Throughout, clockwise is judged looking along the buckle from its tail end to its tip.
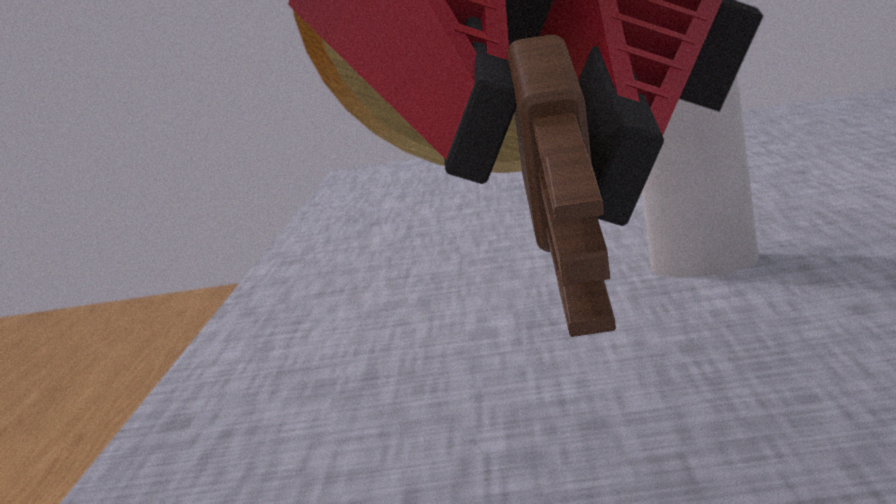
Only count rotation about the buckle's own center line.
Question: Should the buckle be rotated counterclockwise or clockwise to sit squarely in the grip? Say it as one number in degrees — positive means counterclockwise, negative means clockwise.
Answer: 27
